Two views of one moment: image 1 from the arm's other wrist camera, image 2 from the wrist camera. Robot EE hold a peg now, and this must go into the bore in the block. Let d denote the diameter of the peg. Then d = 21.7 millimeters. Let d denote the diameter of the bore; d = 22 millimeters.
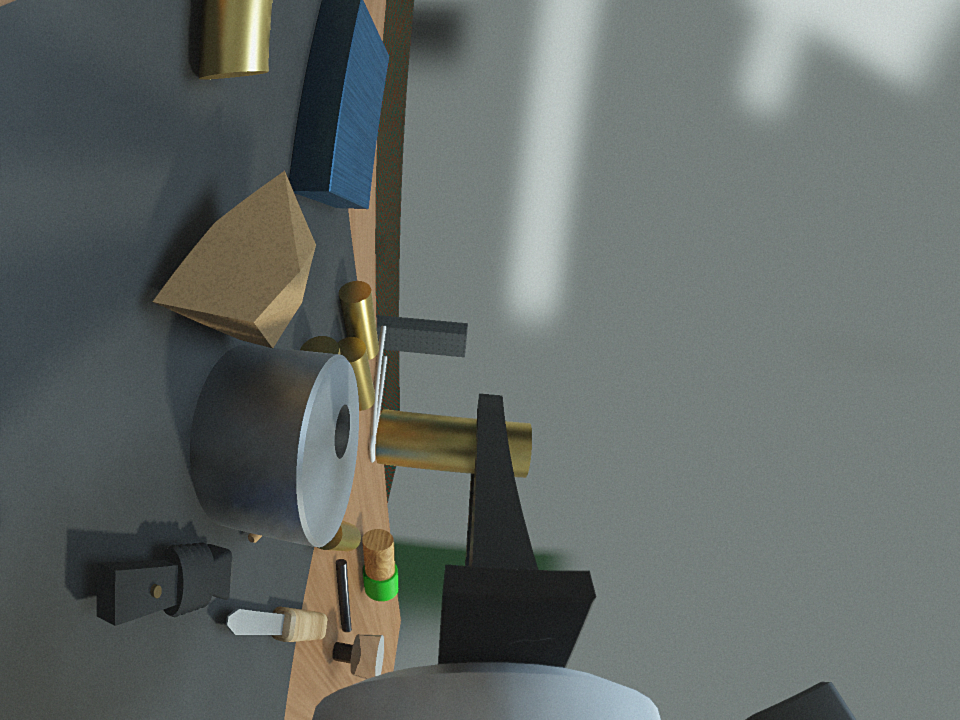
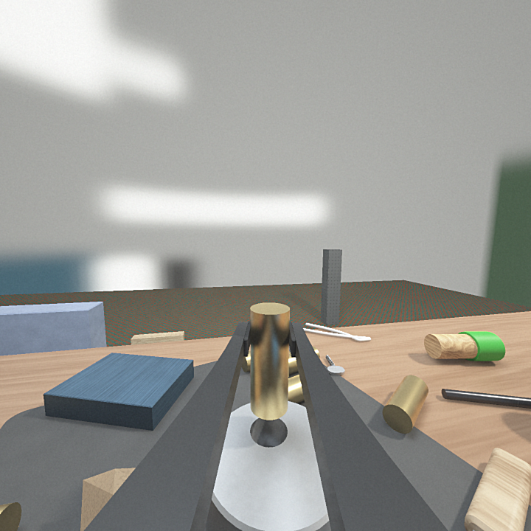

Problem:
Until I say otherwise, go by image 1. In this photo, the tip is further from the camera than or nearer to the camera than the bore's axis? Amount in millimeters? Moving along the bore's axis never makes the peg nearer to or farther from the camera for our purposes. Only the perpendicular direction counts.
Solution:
0.0 mm
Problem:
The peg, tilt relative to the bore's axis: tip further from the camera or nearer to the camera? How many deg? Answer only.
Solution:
0°
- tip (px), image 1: (381, 436)
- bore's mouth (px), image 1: (342, 431)
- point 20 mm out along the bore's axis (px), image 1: (391, 437)
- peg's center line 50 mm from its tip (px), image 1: (508, 449)
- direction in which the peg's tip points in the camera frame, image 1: [-1.00, -0.09, -0.02]
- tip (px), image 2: (269, 405)
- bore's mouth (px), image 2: (268, 430)
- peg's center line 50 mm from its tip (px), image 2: (269, 321)
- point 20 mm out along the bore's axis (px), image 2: (269, 398)
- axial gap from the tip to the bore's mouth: 16.0 mm
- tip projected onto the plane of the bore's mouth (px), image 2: (268, 430)
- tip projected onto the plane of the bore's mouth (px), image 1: (342, 431)
